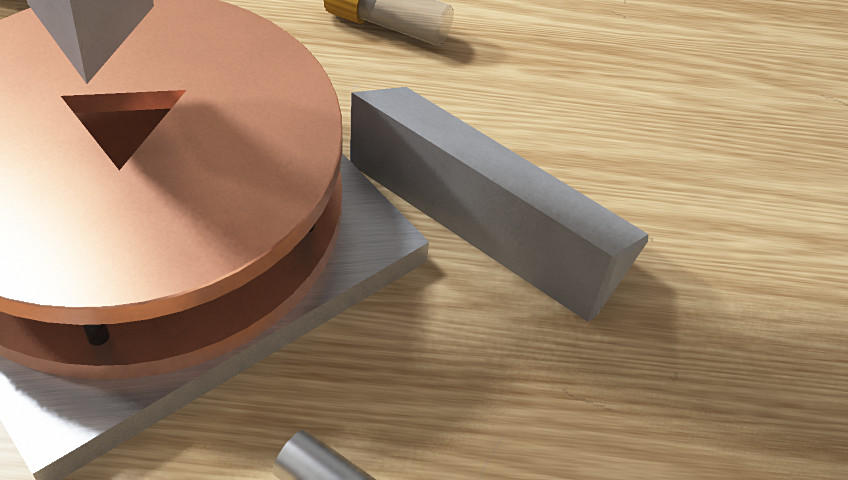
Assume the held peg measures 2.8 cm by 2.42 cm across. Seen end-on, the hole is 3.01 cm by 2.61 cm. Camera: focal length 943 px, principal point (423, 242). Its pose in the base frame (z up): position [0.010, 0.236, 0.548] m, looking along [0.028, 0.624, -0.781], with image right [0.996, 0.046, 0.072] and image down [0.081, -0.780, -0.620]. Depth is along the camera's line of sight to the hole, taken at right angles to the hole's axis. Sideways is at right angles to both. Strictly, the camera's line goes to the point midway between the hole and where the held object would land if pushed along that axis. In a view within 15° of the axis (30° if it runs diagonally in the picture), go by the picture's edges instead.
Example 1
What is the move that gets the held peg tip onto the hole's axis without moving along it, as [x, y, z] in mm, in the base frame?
[5.7, -7.2, 0.0]
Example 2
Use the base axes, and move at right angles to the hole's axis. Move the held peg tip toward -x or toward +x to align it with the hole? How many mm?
+x, 5.7 mm
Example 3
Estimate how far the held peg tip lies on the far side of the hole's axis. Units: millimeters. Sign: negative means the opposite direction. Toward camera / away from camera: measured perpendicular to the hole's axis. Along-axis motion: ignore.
8.9
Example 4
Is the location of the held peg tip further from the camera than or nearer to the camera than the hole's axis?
further
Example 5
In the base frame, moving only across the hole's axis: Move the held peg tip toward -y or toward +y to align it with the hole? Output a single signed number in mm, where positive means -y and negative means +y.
7.2
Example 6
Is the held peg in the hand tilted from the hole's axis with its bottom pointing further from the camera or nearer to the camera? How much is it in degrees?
further, 8°
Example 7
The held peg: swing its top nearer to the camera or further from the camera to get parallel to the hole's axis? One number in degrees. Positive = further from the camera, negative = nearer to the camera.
8
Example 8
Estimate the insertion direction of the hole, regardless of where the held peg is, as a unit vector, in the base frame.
[0.00, 0.00, -1.00]
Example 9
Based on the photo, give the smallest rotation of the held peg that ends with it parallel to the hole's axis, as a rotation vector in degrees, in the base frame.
[-6, -5, 0]
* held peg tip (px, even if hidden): (90, 34)
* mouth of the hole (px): (122, 117)
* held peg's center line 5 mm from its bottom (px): (87, 18)
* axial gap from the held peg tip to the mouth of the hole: 18.8 mm
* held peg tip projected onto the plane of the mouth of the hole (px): (106, 95)
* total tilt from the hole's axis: 8°
